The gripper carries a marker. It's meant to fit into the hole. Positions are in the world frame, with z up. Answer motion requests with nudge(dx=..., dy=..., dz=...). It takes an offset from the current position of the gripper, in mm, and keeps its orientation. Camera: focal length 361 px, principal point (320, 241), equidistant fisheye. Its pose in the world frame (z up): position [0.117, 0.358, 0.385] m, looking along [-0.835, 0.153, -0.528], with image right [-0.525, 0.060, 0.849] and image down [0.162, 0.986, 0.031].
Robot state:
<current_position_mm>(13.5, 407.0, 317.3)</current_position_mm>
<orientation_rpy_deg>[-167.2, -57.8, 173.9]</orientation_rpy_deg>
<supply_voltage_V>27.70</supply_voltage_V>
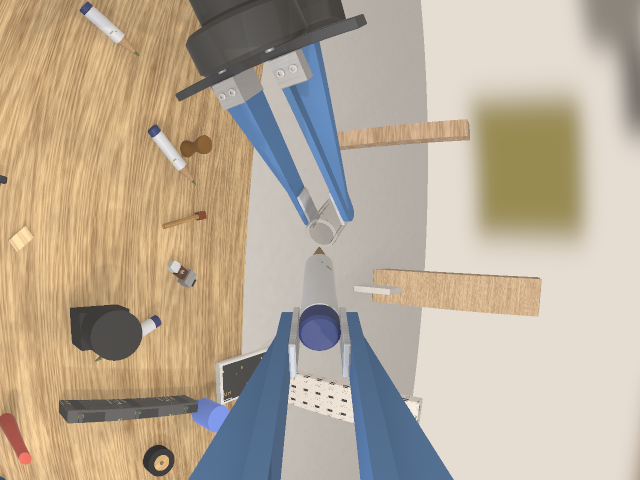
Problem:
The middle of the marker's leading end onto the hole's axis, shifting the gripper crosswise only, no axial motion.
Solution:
nudge(dx=-0.1, dy=2.0, dz=-7.7)
